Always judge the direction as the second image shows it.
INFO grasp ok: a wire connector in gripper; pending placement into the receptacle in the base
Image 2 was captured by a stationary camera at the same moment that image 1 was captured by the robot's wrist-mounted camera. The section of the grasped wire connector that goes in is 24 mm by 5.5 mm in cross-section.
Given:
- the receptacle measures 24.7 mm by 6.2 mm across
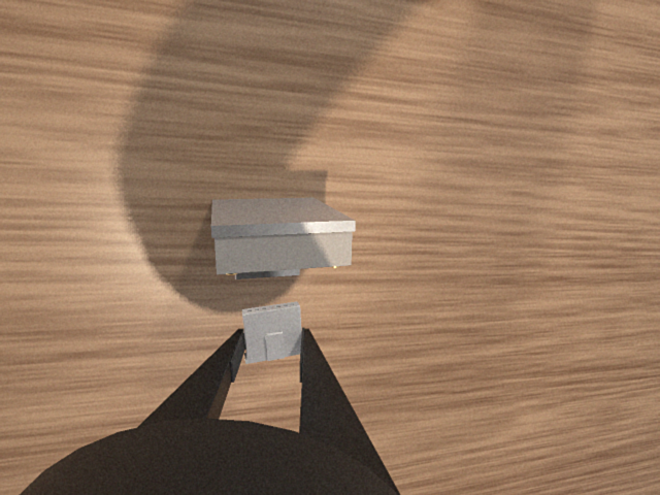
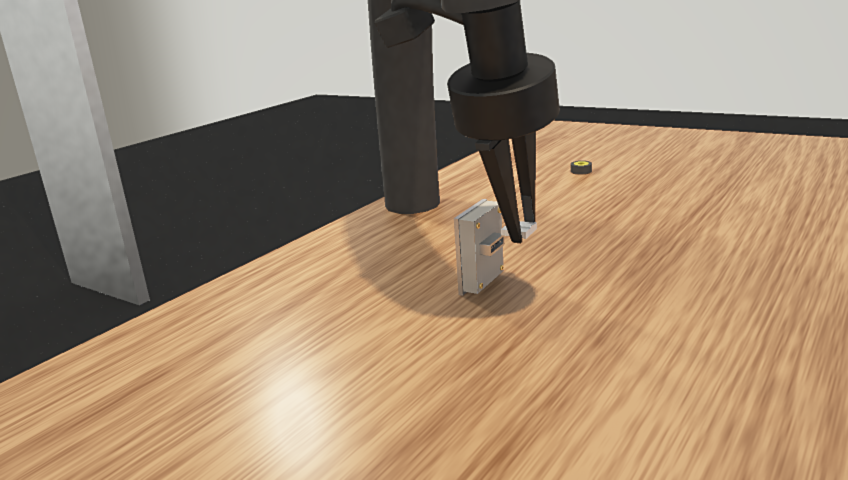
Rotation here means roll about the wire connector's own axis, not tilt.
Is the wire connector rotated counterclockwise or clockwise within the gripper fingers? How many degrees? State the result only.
14° clockwise
